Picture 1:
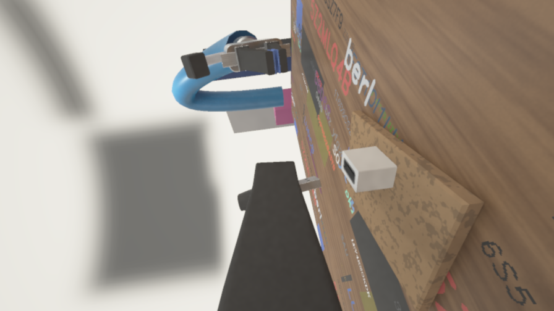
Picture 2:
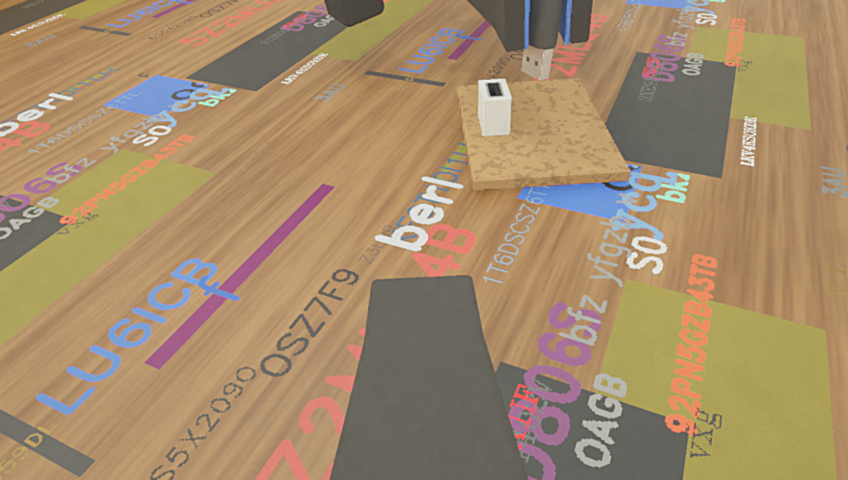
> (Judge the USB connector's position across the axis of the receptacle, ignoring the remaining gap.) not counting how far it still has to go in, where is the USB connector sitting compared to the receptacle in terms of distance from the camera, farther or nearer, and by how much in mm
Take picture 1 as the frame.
farther, 18.5 mm
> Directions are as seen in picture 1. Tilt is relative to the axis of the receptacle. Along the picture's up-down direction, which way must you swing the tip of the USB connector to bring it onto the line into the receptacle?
Downward
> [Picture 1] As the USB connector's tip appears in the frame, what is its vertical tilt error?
Tip tilted up
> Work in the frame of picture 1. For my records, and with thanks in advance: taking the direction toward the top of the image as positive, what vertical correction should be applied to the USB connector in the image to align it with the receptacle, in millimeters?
+3.2 mm
